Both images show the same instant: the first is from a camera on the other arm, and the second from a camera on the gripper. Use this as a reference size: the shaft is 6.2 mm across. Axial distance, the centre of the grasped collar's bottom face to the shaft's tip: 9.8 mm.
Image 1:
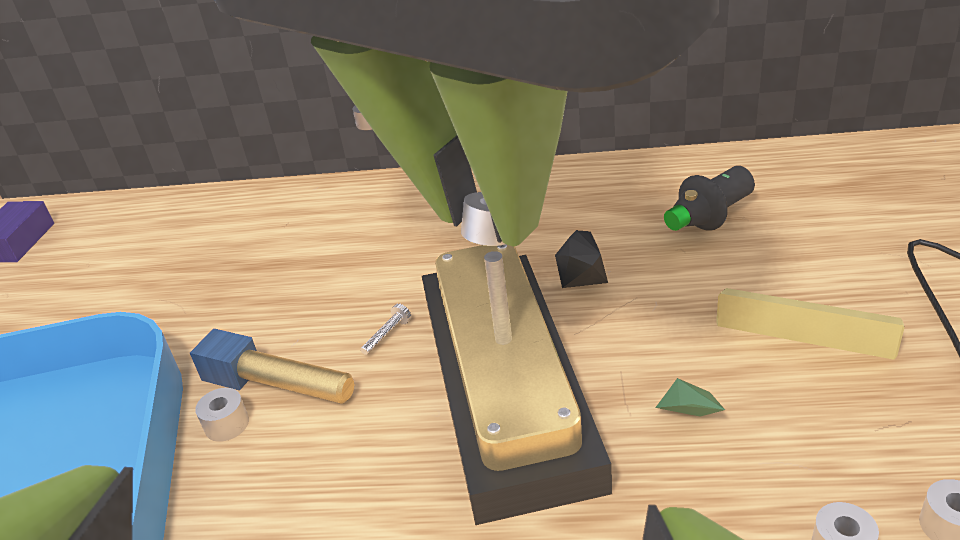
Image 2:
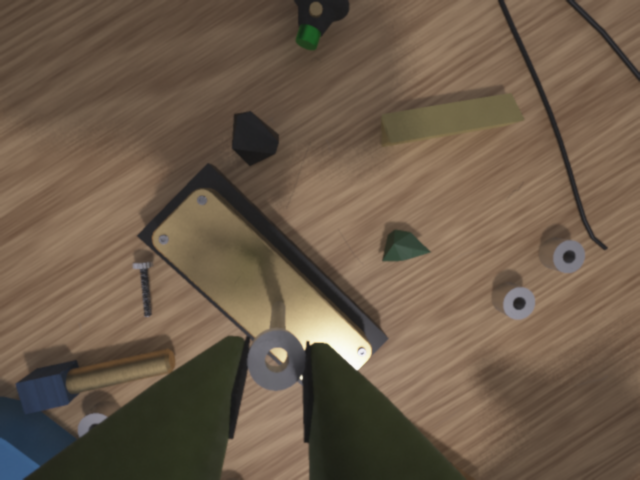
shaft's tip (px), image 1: [493, 256]
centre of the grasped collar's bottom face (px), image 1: [486, 235]
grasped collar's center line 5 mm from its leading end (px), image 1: [488, 221]
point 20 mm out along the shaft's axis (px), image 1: [487, 207]
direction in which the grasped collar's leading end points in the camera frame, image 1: [-0.10, 0.89, 0.44]
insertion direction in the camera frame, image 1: [0.11, 0.80, 0.60]
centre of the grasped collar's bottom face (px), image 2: [275, 354]
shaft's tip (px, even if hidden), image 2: [277, 339]
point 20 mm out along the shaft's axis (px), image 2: [275, 363]
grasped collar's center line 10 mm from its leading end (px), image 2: [276, 359]
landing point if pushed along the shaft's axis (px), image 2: [276, 343]
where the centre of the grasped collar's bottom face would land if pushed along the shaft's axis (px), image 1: [490, 258]

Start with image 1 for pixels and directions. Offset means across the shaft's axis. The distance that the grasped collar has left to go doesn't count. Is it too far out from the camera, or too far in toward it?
Too far in toward the camera, 1.0 mm.

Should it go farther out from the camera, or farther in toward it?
Farther out from the camera, 1.0 mm.

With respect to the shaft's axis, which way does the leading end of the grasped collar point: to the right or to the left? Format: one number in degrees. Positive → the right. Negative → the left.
-13

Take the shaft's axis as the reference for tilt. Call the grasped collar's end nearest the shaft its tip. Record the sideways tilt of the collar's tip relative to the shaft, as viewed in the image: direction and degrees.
Left, 13°

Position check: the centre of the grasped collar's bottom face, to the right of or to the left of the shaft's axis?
left

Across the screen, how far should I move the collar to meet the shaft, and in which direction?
1.2 mm to the right

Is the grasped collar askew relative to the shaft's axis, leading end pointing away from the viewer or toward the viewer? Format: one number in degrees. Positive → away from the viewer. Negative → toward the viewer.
-10
